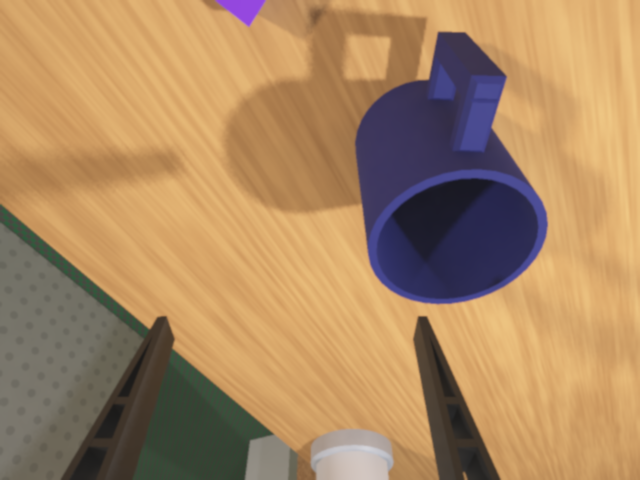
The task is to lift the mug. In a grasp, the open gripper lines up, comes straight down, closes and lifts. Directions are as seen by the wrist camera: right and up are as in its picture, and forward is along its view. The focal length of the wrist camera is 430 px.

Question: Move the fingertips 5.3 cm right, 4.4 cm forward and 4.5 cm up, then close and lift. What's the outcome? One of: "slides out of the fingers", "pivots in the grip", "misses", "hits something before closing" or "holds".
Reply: hits something before closing
